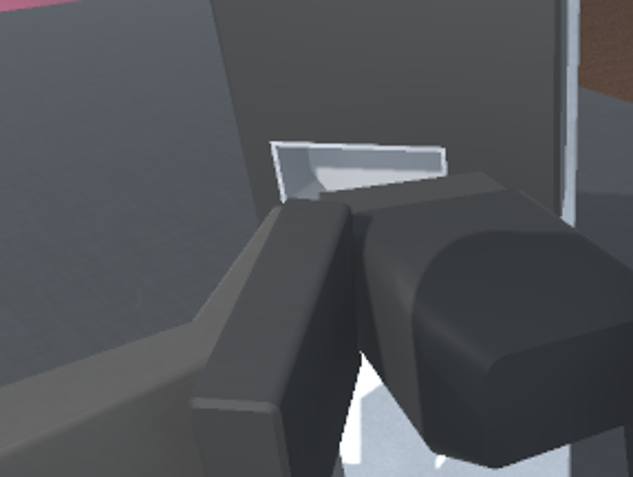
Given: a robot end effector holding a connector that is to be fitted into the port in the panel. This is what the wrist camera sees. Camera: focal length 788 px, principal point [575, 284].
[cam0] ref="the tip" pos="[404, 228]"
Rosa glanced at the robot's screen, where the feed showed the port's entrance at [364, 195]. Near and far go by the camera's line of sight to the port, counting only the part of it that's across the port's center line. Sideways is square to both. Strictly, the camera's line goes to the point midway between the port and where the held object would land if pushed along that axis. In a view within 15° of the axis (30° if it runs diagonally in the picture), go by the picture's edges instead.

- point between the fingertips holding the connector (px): [498, 300]
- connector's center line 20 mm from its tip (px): [473, 295]
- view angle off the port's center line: 30°
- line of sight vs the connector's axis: 32°
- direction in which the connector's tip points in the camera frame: [-0.54, -0.43, 0.73]
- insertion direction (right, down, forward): [0.04, -0.53, 0.85]
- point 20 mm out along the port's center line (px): [317, 269]
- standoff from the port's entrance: 6.6 mm
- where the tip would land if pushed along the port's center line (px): [415, 205]
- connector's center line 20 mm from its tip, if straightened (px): [362, 314]
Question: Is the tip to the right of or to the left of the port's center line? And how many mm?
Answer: right, 6.6 mm
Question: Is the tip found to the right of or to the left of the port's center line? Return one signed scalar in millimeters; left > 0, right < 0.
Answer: -6.6
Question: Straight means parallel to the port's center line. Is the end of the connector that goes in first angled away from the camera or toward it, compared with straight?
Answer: away
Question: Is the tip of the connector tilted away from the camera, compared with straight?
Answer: Yes
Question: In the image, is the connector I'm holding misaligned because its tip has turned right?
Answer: No
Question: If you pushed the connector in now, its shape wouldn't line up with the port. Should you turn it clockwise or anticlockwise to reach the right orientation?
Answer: Turn it anticlockwise.
